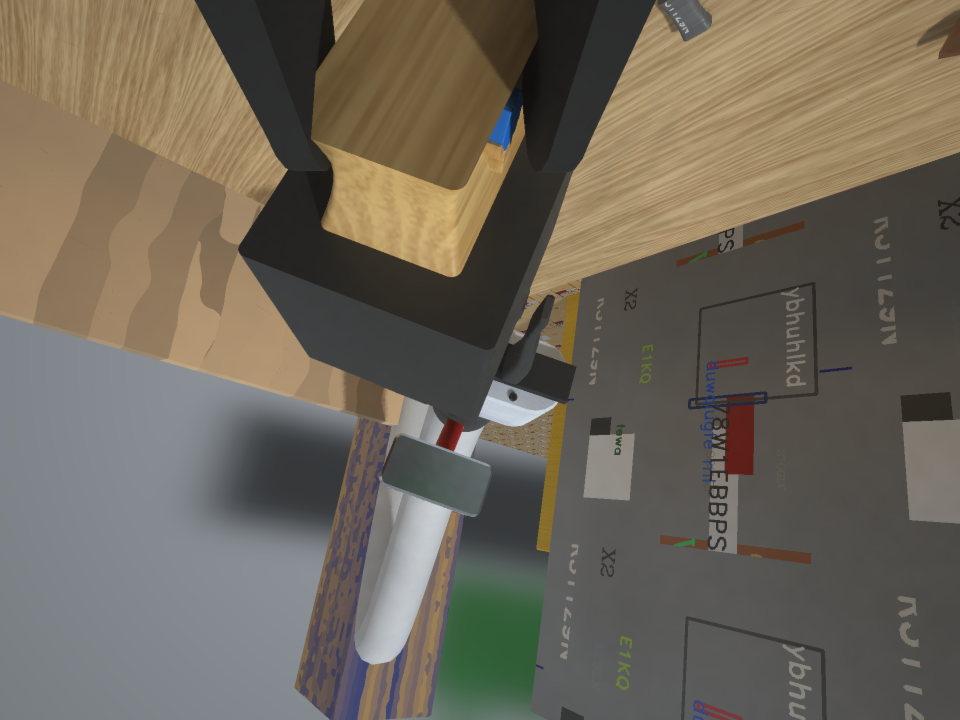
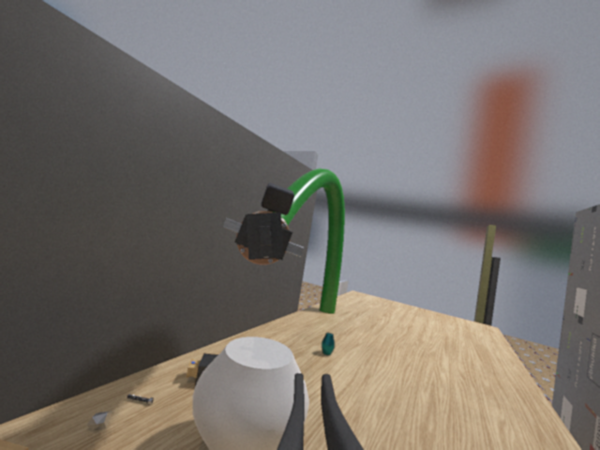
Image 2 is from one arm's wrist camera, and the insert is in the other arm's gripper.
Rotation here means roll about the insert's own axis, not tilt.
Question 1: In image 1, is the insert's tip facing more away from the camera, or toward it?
away
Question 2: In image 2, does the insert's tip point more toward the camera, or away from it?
toward
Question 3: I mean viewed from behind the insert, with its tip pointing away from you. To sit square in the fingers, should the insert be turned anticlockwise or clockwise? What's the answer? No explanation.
anticlockwise
